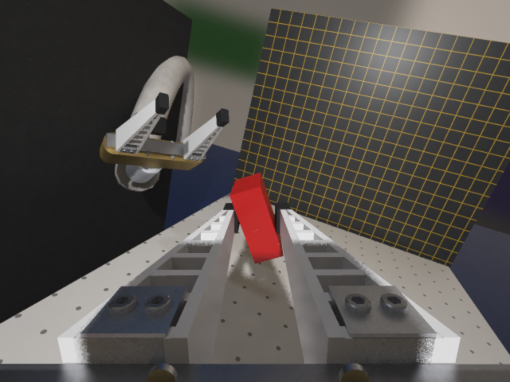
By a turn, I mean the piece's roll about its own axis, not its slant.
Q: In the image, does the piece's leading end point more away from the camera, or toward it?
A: Away
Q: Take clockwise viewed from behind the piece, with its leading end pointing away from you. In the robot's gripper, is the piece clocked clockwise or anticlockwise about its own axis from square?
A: Anticlockwise
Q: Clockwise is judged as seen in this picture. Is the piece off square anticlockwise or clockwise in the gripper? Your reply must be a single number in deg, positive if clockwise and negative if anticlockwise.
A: -18
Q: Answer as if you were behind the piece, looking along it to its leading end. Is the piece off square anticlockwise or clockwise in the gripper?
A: Anticlockwise
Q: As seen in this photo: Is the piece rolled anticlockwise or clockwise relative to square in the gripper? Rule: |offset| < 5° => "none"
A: Anticlockwise
